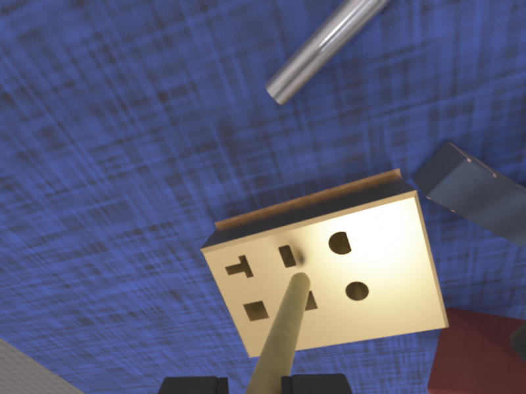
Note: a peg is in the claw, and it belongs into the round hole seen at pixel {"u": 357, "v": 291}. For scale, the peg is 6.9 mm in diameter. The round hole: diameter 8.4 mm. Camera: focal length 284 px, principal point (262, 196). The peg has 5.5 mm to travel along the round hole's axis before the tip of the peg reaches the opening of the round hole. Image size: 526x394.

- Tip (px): (302, 277)
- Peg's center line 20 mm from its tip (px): (292, 307)
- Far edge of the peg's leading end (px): (302, 282)
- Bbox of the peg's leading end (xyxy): [296, 272, 307, 282]
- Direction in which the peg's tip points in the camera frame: [0.27, -0.16, 0.95]
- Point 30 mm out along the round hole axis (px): (373, 360)
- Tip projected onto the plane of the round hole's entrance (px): (302, 268)
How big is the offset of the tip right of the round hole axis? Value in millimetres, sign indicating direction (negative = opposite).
-18.6
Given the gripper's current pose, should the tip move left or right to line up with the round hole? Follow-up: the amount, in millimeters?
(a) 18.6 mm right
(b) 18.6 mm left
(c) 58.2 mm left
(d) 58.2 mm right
a
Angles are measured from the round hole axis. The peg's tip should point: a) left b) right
a
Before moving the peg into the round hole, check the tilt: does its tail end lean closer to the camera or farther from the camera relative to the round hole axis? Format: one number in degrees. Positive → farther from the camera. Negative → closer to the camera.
-8.9
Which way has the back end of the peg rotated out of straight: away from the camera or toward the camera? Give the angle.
Toward the camera, 8.9°
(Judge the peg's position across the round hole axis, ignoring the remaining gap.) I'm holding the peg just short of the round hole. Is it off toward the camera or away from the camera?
It's off toward the camera.
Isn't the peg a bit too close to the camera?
Yes
